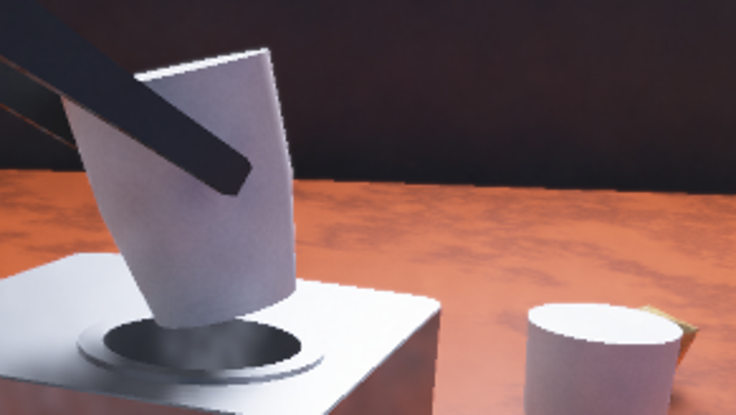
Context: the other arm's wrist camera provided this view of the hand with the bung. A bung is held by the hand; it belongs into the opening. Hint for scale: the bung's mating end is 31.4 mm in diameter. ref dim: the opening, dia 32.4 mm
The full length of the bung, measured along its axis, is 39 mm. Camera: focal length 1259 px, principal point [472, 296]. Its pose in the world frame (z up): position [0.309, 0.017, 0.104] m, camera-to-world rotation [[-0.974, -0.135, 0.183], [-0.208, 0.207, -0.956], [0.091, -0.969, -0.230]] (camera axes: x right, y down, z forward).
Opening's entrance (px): [204, 340]
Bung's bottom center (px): [227, 304]
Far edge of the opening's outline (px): [206, 315]
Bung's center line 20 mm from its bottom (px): [196, 188]
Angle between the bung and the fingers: 43°
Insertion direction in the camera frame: [-0.09, 0.97, 0.23]
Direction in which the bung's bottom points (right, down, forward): [0.20, 0.95, 0.25]
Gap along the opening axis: 0.006 m
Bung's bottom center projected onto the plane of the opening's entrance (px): [225, 337]
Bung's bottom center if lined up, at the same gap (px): [205, 307]
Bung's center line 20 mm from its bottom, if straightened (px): [232, 185]

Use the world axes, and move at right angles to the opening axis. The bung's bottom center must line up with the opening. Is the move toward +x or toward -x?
+x

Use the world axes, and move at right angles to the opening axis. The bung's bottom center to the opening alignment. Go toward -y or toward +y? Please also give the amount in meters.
0.004 m +y

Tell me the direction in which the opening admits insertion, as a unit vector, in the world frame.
[0.00, 0.00, -1.00]

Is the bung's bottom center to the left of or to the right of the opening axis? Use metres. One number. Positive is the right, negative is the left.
0.003

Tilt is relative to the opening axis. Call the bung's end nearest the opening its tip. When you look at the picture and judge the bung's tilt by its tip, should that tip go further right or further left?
The tip should go further left.

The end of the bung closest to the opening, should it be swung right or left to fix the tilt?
It should be swung left.

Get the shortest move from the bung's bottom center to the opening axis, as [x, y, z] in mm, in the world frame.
[2.2, 3.6, 0.0]

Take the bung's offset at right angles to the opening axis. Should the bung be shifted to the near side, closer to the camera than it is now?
Yes

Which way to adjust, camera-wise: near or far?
Near.
